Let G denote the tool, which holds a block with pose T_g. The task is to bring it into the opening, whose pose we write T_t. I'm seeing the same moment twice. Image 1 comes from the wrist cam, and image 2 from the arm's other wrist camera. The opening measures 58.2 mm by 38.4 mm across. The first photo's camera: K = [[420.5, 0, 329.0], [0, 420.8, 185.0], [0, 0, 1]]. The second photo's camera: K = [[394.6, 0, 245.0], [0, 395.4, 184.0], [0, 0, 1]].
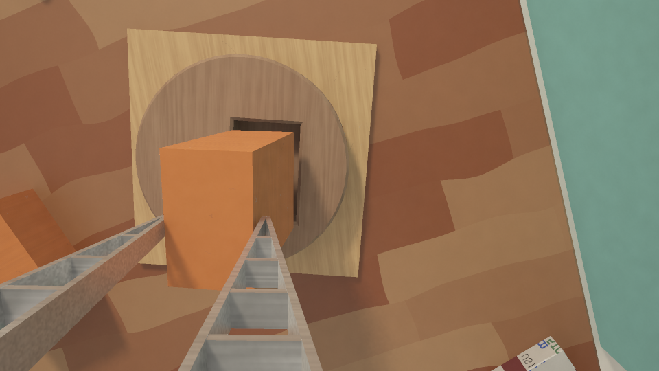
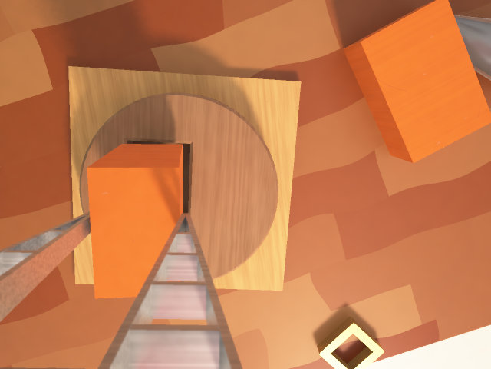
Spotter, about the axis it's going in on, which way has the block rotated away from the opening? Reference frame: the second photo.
Counterclockwise
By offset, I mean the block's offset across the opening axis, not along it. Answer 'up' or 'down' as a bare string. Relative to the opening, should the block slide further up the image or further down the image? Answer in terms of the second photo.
down
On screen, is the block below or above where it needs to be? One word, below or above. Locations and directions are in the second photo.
above
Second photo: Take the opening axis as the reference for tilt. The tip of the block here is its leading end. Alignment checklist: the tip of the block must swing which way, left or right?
right
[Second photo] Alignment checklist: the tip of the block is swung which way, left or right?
left
